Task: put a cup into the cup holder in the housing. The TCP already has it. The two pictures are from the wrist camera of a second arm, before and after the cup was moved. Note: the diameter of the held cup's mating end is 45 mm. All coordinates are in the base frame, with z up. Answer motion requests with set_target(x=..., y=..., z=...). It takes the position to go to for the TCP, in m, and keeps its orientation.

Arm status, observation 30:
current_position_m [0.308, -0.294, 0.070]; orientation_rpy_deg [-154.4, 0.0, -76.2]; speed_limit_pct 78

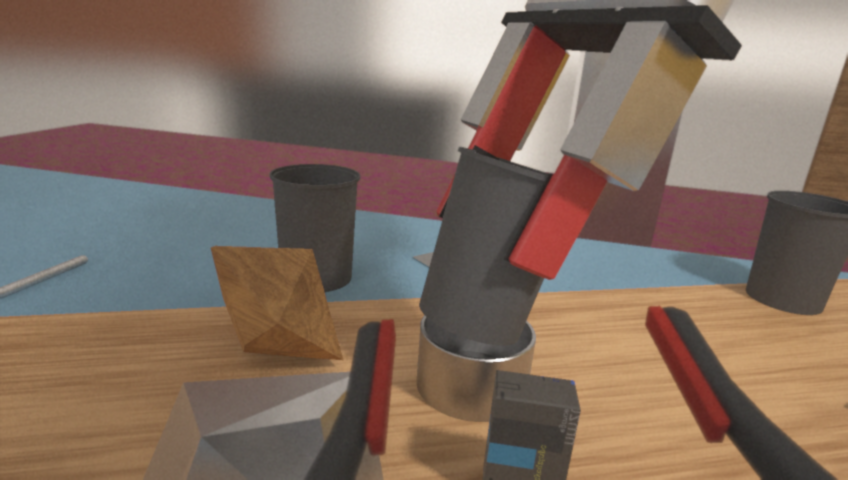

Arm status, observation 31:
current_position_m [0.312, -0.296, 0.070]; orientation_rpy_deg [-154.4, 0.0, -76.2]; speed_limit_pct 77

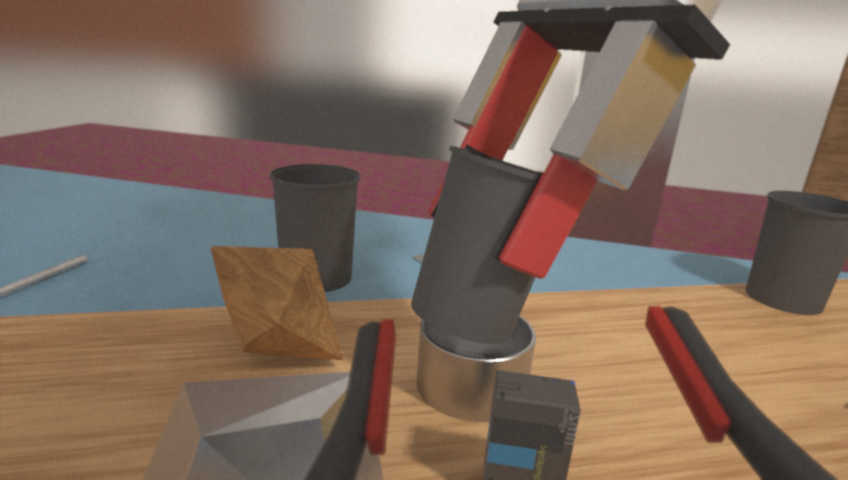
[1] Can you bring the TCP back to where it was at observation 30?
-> set_target(x=0.308, y=-0.294, z=0.070)
